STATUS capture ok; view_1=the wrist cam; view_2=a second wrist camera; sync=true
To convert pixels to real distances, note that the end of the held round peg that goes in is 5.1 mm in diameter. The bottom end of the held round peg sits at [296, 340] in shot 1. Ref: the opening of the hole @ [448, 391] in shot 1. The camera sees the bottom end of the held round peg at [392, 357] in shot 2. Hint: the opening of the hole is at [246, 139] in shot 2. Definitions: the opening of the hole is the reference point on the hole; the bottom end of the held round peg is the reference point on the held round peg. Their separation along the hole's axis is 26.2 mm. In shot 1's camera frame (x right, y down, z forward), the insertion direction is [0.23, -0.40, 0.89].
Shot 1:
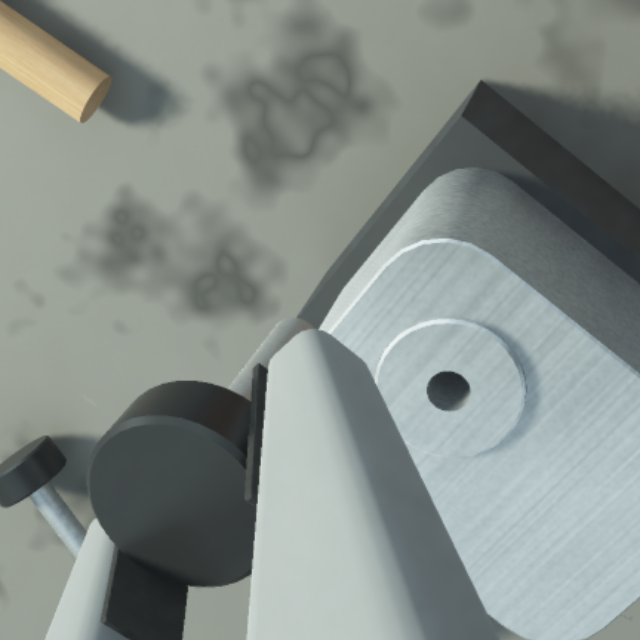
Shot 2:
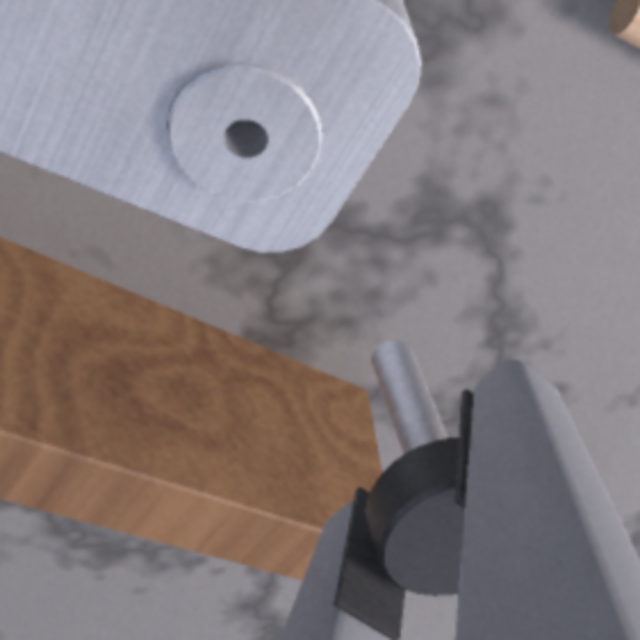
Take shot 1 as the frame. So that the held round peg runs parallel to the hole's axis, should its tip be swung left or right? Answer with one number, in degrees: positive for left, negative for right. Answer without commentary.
2.9
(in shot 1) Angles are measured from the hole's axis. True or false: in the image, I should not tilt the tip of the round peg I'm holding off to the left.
False
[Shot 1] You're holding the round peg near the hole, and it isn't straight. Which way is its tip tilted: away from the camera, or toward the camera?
toward
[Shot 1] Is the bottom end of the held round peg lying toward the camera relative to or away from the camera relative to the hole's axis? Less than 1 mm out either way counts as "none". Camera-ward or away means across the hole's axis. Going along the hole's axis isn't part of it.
toward
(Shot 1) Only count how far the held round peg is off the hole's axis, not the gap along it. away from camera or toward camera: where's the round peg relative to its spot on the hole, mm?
toward camera, 10.0 mm
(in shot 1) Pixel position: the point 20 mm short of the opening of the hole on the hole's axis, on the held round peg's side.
[427, 463]
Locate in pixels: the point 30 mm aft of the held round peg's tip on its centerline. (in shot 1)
[179, 503]
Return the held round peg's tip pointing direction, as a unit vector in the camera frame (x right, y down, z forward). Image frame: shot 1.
[0.31, -0.47, 0.82]
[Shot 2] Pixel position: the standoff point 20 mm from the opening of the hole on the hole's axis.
[254, 235]
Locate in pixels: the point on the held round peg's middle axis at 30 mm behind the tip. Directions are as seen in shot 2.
[460, 538]
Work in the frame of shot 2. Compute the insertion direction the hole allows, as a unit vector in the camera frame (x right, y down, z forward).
[-0.21, -0.71, 0.67]
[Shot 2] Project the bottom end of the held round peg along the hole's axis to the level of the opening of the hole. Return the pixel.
[365, 228]
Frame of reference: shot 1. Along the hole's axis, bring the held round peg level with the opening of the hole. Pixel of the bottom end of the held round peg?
[345, 263]
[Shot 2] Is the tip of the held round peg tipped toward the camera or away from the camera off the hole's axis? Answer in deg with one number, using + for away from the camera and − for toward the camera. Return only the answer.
5.6
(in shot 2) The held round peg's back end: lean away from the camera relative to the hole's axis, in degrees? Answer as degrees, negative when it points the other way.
-5.6
